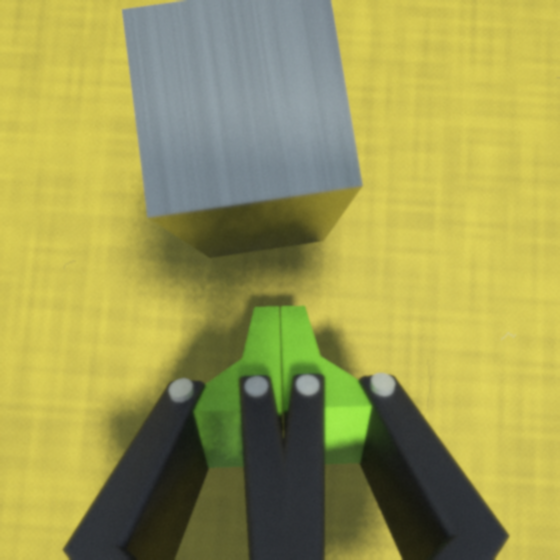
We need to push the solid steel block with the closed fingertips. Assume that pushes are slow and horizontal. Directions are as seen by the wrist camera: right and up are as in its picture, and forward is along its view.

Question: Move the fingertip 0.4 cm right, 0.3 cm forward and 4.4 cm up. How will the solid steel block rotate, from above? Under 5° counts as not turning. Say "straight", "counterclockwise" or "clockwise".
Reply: counterclockwise

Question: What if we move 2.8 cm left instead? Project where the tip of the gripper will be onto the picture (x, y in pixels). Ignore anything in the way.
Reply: (184, 334)

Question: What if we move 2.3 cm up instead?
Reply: (280, 256)

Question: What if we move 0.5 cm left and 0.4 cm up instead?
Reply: (262, 321)

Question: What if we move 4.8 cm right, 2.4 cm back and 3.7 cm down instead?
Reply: (495, 515)
